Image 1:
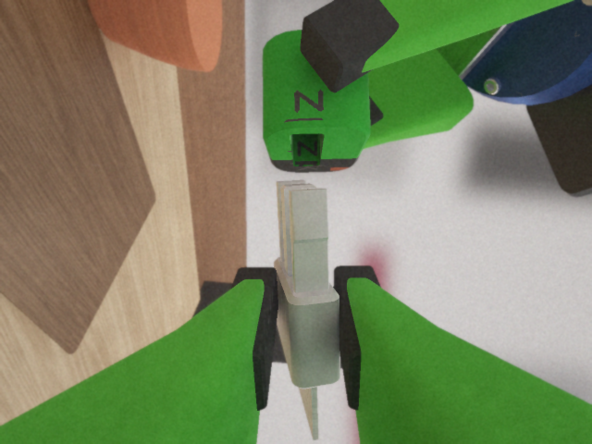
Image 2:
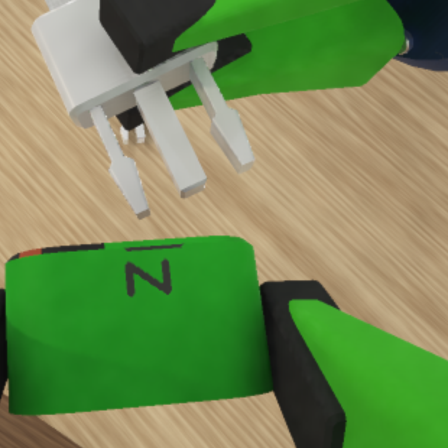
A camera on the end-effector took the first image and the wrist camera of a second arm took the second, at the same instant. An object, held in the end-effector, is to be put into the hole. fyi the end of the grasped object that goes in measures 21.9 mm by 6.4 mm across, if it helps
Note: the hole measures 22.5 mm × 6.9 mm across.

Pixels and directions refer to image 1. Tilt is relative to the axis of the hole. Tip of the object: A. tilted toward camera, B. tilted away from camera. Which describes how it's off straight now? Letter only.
A
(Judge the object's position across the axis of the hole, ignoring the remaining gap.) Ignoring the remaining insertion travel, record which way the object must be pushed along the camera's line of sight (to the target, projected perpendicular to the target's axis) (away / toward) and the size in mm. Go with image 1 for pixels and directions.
Away, 10 mm
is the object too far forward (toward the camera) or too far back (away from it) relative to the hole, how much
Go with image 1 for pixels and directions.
too far forward, 10 mm
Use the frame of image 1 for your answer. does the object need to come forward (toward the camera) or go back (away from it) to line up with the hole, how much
back, 10 mm
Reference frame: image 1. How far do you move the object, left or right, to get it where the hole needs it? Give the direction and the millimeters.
2 mm right
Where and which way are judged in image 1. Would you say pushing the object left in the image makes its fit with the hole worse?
Yes
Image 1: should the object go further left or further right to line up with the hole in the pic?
further right
